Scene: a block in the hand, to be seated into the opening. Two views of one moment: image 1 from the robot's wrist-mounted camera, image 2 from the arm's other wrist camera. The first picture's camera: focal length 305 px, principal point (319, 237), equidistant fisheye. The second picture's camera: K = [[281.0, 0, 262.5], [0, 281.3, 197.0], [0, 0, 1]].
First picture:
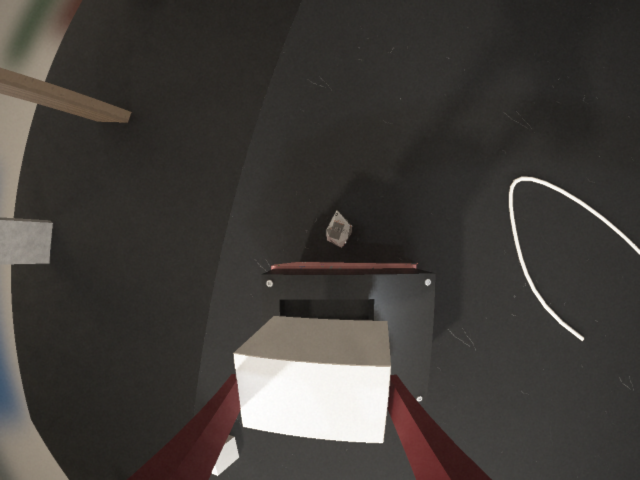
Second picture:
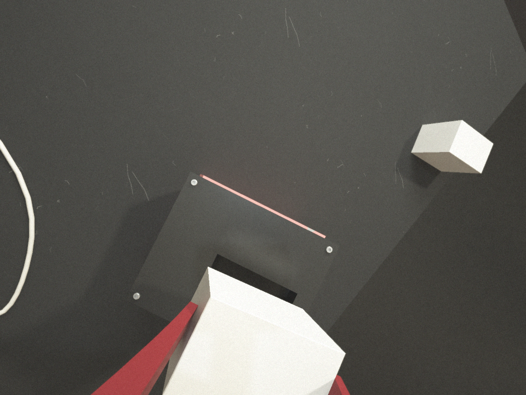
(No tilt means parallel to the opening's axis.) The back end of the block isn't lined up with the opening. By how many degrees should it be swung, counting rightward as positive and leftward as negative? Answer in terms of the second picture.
-11°

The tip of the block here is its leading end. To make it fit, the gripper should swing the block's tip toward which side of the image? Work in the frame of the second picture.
Right

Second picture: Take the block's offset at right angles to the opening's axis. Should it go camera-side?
No.

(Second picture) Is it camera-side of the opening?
Yes.

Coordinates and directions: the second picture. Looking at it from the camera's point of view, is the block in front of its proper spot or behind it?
front
